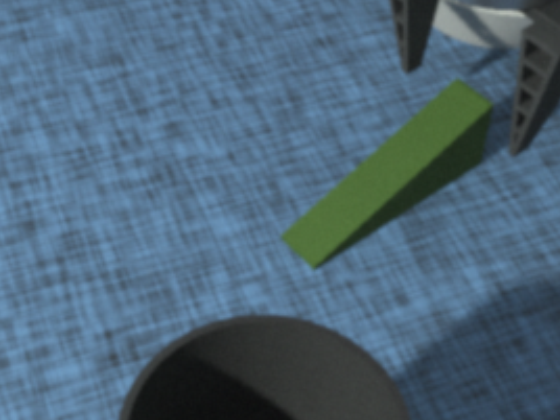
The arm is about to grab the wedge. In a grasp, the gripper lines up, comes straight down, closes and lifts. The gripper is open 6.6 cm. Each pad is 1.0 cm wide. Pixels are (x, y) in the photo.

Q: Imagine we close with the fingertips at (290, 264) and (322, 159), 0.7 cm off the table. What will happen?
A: It slips out of the fingers as they lift.
